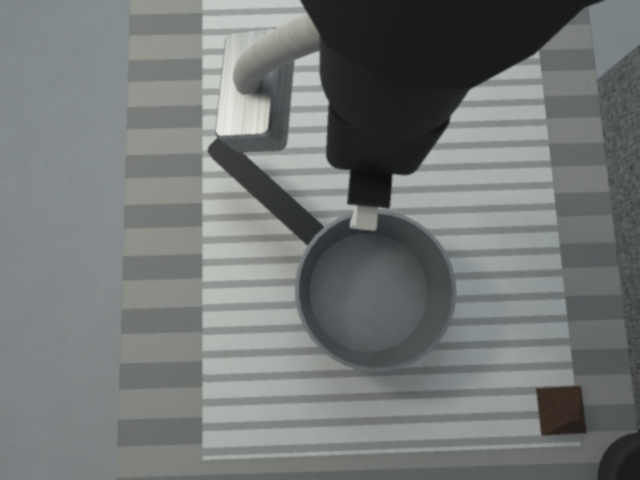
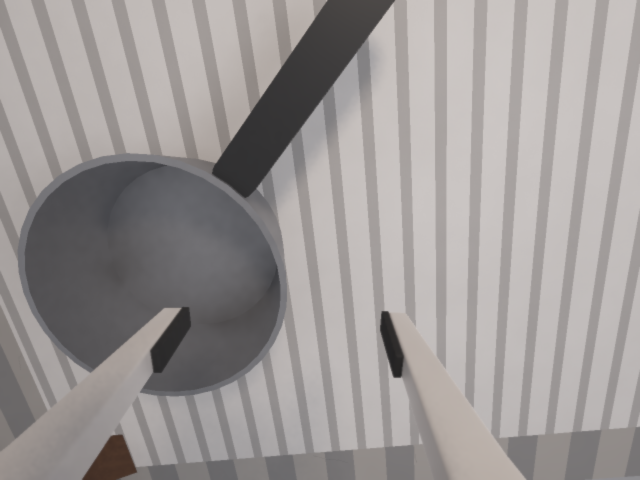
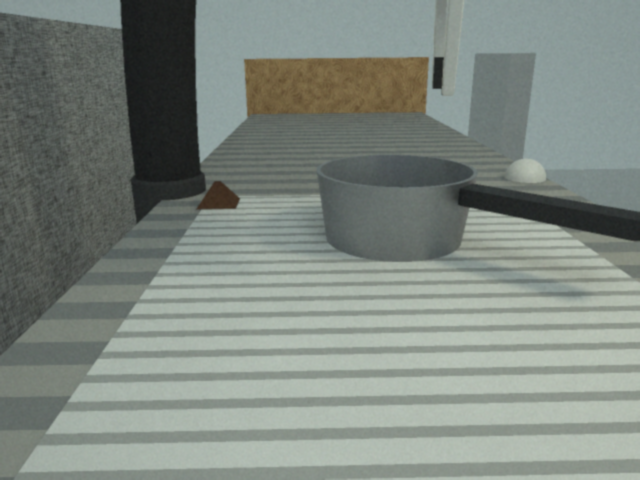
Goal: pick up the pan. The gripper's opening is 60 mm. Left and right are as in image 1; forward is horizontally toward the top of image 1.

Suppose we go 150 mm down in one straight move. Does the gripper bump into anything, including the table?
Yes.
